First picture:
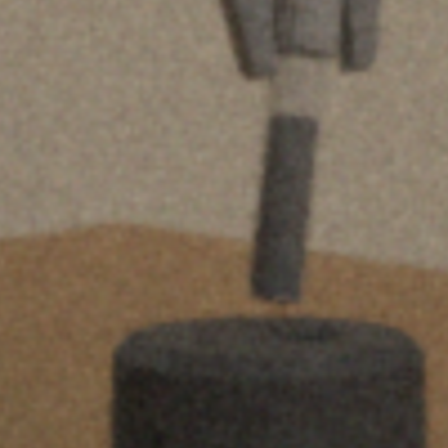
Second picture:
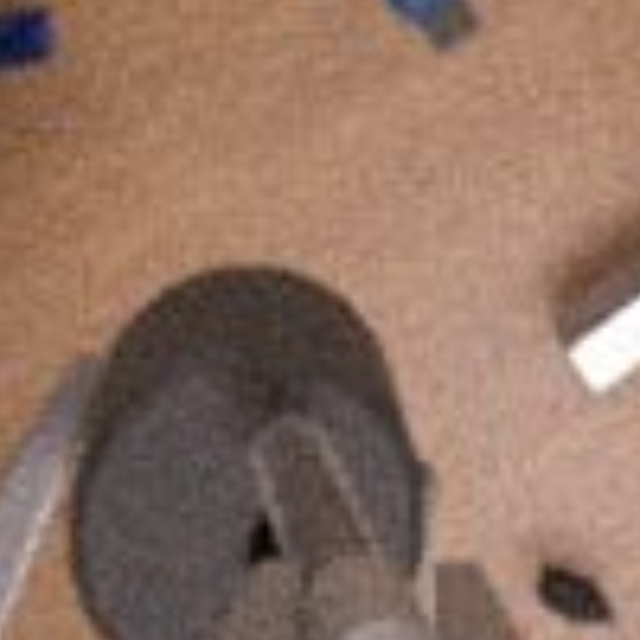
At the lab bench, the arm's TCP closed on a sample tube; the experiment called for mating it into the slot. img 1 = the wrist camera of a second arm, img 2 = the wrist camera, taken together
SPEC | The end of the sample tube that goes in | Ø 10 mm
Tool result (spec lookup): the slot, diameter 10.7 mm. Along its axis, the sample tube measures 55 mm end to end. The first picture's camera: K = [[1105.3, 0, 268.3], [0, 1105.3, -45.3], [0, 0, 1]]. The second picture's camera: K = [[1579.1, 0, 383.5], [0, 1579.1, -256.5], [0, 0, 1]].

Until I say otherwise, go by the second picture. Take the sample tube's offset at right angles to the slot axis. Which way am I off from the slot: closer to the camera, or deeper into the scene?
Closer to the camera.

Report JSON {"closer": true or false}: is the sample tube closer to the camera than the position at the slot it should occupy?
{"closer": true}

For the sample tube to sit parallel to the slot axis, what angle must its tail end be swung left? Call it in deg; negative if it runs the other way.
7

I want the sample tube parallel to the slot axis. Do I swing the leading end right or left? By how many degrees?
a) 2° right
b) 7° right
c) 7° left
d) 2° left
b

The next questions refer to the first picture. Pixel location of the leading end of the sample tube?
[273, 301]

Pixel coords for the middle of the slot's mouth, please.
[305, 333]

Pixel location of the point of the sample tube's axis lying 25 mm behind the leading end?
[290, 150]

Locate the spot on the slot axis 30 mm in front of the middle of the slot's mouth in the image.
[304, 137]

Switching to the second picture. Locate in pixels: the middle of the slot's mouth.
[288, 547]

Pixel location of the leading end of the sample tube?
[288, 450]

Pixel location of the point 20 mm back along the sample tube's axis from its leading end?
[317, 519]

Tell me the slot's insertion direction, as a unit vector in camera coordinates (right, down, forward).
[-0.11, 0.04, 0.99]

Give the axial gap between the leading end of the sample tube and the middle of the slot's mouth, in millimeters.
3.4

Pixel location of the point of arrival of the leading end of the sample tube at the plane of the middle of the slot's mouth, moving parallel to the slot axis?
[287, 440]

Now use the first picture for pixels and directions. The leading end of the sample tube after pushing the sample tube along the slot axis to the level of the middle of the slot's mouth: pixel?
[273, 322]
